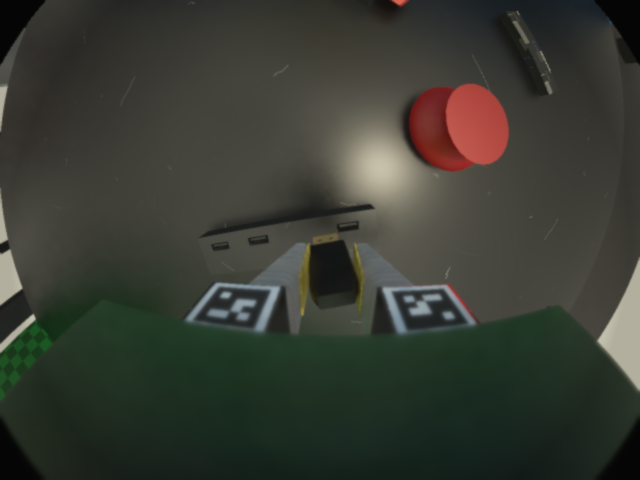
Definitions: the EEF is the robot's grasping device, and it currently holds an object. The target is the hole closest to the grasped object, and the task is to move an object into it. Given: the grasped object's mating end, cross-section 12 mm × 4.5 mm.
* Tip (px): (325, 239)
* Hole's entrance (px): (348, 226)
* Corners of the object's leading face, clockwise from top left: (312, 237), (336, 232), (337, 241), (314, 245)
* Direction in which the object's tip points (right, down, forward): [-0.05, -0.39, 0.92]
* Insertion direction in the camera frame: [0.03, -0.35, 0.94]
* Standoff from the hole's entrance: 11 mm
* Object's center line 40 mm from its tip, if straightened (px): (324, 279)
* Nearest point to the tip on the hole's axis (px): (350, 233)
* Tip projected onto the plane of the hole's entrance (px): (325, 232)
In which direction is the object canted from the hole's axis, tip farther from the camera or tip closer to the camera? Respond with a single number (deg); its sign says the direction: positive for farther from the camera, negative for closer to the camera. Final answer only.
-3
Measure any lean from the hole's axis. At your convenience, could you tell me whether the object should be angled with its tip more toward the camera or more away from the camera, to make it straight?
Away
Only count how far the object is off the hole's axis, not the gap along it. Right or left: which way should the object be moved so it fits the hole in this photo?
right
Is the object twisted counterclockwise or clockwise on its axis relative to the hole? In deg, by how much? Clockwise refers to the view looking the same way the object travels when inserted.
Counterclockwise, 1 degree
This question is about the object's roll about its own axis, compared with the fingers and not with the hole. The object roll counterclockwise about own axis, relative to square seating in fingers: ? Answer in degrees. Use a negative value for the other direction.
+9
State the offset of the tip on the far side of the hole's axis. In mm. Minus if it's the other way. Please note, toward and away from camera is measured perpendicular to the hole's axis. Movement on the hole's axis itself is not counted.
+1
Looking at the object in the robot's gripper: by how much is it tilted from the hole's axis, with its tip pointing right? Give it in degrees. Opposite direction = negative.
-4
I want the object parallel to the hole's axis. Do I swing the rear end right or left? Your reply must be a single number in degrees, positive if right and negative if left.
-4
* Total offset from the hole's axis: 13 mm
